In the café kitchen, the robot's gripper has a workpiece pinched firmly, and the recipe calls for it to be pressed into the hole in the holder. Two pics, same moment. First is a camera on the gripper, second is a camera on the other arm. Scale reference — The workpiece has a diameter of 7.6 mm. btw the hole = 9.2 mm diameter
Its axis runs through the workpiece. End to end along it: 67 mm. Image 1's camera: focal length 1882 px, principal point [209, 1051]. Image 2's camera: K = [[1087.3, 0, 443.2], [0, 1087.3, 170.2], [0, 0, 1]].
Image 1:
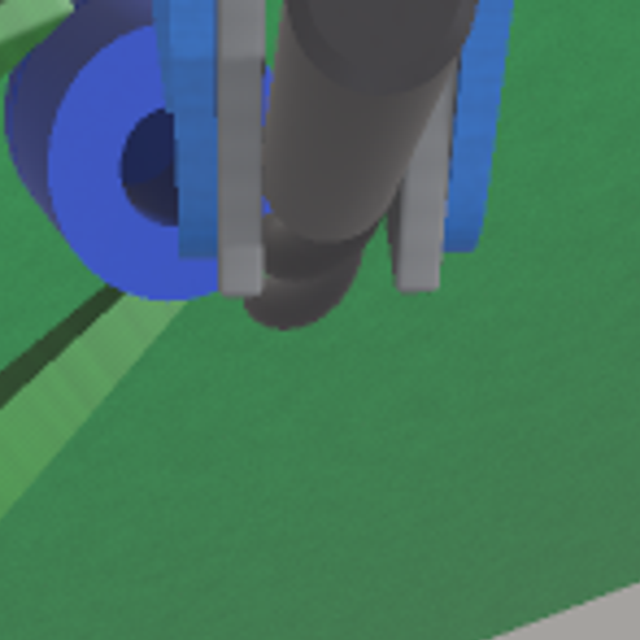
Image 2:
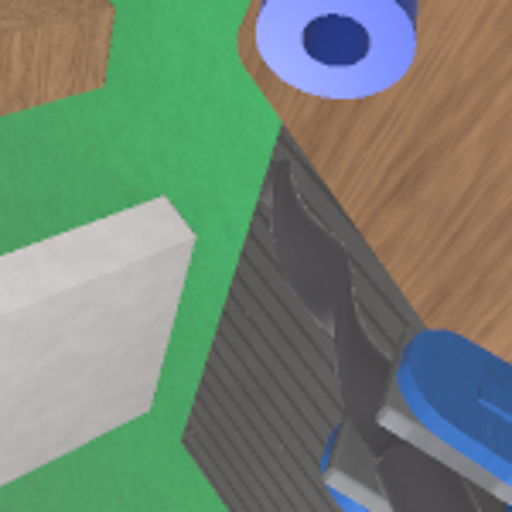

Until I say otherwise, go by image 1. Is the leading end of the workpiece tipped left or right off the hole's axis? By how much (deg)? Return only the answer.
Right, 12 degrees
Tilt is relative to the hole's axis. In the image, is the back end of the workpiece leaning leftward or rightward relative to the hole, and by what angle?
Leftward, 12°
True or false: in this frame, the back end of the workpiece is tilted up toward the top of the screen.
True
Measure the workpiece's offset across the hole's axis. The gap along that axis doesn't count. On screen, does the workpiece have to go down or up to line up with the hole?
Up
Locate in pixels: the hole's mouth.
[174, 167]
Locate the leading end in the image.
[292, 290]
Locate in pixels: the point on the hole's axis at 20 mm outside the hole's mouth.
[236, 222]
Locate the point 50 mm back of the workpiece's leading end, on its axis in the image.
[347, 105]
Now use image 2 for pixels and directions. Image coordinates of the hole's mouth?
[335, 41]
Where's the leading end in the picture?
[276, 181]
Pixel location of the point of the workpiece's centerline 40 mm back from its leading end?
[419, 476]
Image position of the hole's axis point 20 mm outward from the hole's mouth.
[321, 150]
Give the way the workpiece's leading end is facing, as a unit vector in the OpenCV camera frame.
[-0.43, -0.71, 0.56]
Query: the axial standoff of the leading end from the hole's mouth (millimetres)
24.9 mm
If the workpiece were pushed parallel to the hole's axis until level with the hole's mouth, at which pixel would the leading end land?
[299, 42]
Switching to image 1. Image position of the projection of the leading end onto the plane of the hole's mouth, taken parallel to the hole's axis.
[210, 214]
